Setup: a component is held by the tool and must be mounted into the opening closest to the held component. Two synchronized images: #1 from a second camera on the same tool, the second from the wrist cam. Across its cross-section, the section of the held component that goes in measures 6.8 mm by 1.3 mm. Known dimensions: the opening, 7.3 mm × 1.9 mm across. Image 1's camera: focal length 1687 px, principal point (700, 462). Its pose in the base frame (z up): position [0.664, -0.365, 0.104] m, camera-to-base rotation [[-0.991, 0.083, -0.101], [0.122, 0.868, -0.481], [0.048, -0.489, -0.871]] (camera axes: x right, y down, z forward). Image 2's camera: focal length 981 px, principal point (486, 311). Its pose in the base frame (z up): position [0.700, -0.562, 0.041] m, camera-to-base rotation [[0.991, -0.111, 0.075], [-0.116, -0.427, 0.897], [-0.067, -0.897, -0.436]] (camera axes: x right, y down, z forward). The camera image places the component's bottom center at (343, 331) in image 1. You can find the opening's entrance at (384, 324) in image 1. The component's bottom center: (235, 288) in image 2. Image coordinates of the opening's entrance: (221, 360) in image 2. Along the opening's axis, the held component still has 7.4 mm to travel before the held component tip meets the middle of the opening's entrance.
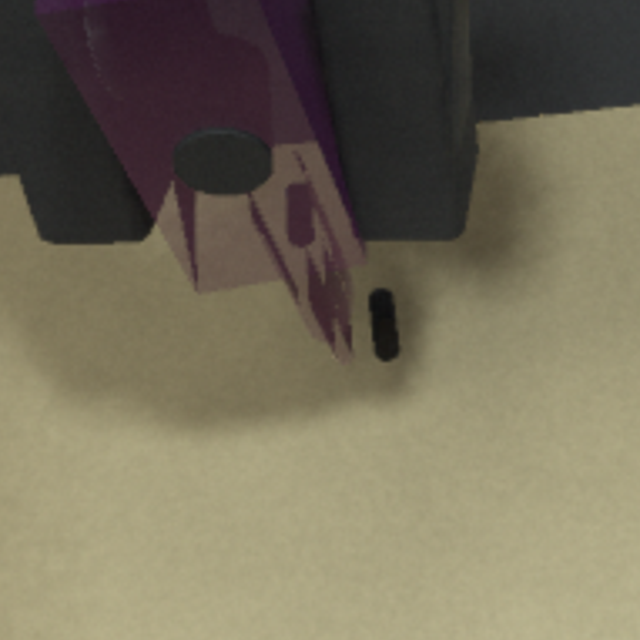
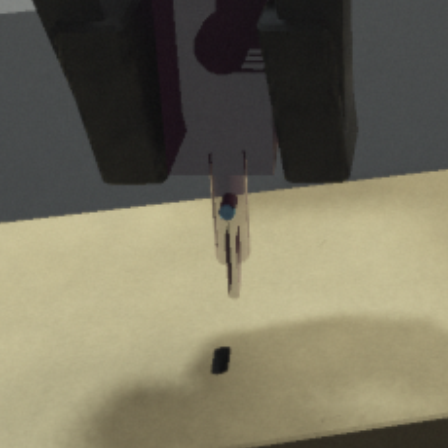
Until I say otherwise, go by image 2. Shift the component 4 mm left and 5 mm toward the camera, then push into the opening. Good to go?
No. Swing the component's top 7° left and 2° away from the camera, pivoting on its bottom. Then make that move, and push it straight in.
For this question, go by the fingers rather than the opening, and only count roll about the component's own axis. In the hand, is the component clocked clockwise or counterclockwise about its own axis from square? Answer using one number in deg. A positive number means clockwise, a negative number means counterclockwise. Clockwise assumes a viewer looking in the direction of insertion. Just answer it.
-9
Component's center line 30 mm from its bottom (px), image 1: (223, 73)
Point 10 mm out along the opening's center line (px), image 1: (369, 254)
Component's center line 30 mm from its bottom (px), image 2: (220, 54)
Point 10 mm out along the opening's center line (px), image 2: (205, 289)
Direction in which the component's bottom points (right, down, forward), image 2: [-0.05, 0.90, 0.44]
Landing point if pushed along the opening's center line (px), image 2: (245, 338)
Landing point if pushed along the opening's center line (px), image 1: (355, 380)
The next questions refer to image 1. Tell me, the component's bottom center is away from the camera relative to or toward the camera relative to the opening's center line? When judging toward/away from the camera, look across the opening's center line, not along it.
Toward
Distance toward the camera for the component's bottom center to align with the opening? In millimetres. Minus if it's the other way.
-5
